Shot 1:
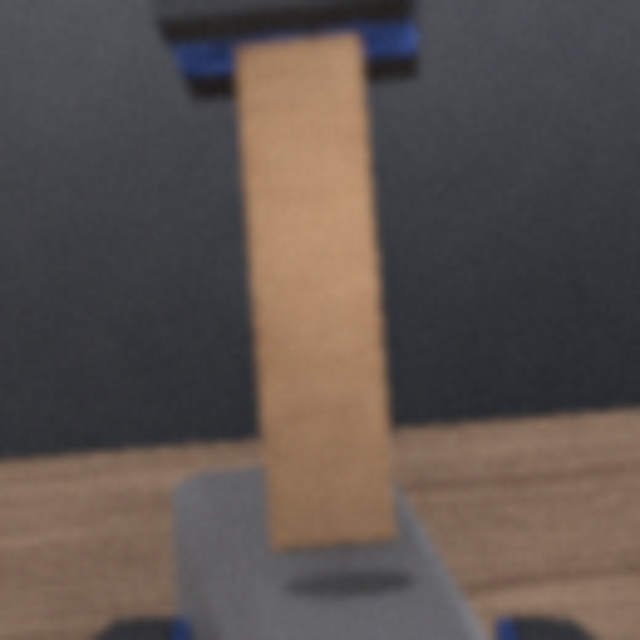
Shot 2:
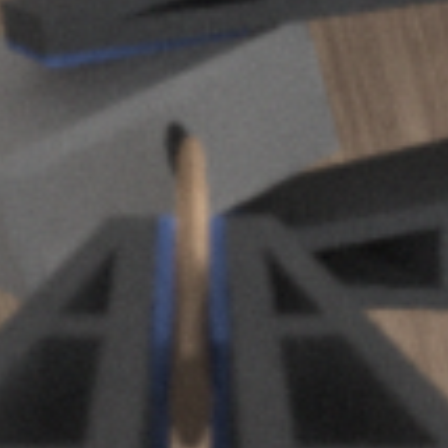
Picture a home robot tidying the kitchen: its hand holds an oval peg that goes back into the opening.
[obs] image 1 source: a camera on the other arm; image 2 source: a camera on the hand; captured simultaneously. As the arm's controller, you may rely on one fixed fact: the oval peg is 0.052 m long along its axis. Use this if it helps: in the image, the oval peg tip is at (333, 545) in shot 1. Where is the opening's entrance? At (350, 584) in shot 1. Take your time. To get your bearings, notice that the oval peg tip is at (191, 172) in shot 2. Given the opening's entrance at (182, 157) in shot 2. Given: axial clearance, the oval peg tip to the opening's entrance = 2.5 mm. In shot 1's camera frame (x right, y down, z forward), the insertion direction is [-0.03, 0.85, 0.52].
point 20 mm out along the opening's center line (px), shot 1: (361, 285)
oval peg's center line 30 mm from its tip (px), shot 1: (300, 85)
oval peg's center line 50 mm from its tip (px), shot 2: (190, 390)
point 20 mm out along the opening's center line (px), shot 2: (286, 187)
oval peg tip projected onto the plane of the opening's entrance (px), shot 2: (179, 169)
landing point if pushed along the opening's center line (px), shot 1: (332, 579)
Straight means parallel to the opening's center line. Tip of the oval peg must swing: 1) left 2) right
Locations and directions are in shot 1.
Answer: 1
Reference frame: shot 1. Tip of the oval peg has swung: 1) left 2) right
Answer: 2
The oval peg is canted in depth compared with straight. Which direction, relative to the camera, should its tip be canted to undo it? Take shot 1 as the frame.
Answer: Away from the camera
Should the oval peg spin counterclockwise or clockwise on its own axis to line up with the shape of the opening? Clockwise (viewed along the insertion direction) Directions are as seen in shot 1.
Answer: counterclockwise
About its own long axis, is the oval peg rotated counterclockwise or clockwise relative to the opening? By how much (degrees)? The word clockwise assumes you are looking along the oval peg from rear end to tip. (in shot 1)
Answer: clockwise, 17 deg
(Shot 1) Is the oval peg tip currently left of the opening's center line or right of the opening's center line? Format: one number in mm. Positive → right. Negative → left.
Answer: -1
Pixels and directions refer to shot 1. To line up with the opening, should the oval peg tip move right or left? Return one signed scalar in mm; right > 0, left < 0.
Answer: 1
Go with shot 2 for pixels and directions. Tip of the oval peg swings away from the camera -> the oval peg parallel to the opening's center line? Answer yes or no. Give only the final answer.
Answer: no
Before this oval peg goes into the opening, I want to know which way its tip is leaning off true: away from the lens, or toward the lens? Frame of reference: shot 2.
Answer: Away from the lens
